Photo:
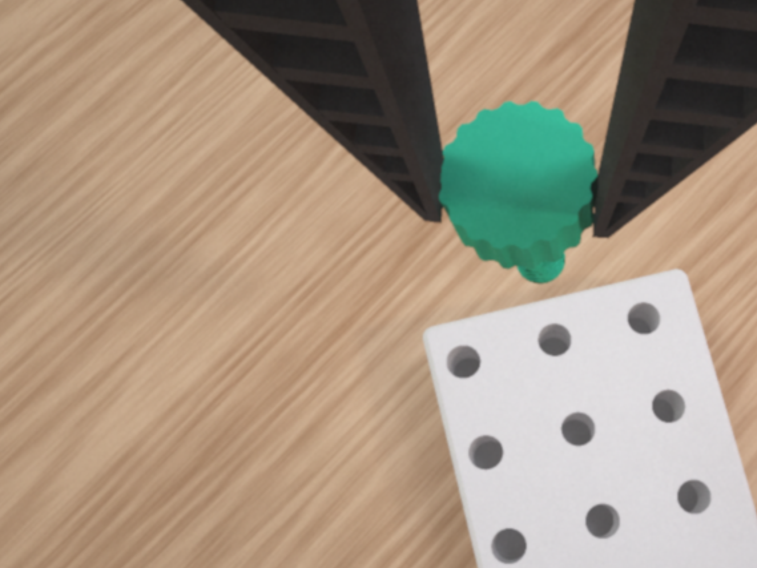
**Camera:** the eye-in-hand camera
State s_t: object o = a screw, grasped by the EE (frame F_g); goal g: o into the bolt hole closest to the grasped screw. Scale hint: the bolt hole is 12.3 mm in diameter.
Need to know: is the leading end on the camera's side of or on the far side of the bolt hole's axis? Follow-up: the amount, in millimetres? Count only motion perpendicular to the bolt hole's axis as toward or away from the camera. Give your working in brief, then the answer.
Leading end at x=541, y=261, bolt hole at x=554, y=339
Gap along the axis ≈ 76.8 mm
Pushed straight in, it lands at x=540, y=347
Its miss has a component of 8.9 px towards the camera
Scale that way ≈ 2.72 px/mm
Offset = 8.9 / 2.72 = 3.3 mm
Answer: Camera's side, 3.3 mm

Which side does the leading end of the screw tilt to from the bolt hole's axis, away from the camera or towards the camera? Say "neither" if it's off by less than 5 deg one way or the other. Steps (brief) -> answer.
If it were straight, the screw would be seen about 23° from end-on
It's seen about 26° from end-on
Its rear end leans 26 - 23 = 3° away from the camera, so its leading end points towards the camera
Answer: neither

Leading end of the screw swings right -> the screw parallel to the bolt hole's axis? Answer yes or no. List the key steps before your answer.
Leading end at x=541, y=261
30 mm back along its center line: x=520, y=190
If it were straight, that would be at x=541, y=196
The difference has a component of 21.2 px left
At about 5.39 px/mm, that's 21.2 / 5.39 = 3.9 mm
Its rear end leans asin(3.9 / 30) = 7° that way, so its leading end points right
Answer: No

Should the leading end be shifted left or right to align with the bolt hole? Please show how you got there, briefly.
Leading end at x=541, y=261, bolt hole at x=554, y=339
Gap along the axis ≈ 76.8 mm
Pushed straight in, it lands at x=540, y=347
Its miss has a component of 13.9 px left
Scale that way ≈ 2.79 px/mm
Offset = 13.9 / 2.79 = 5.0 mm
Answer: Right
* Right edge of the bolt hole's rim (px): x=571, y=340
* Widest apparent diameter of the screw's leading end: 49 px
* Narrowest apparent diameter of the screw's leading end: 46 px
